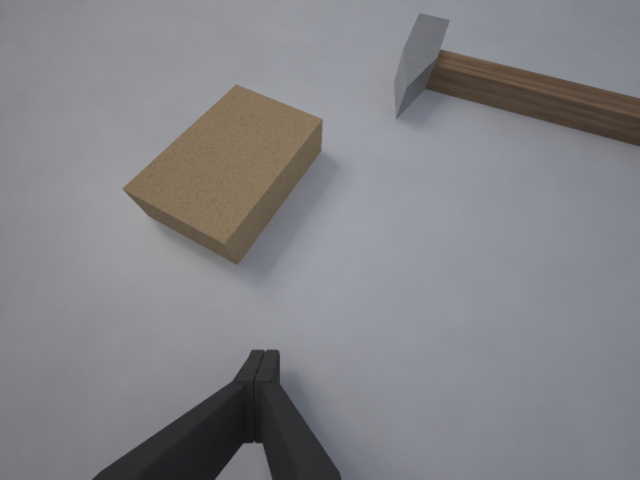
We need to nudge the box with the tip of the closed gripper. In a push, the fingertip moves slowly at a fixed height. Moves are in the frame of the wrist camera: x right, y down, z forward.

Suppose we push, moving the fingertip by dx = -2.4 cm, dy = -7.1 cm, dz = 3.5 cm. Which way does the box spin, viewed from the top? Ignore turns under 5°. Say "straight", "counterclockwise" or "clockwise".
clockwise

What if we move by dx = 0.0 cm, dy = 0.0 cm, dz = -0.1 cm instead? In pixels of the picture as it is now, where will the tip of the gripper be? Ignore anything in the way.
(264, 377)
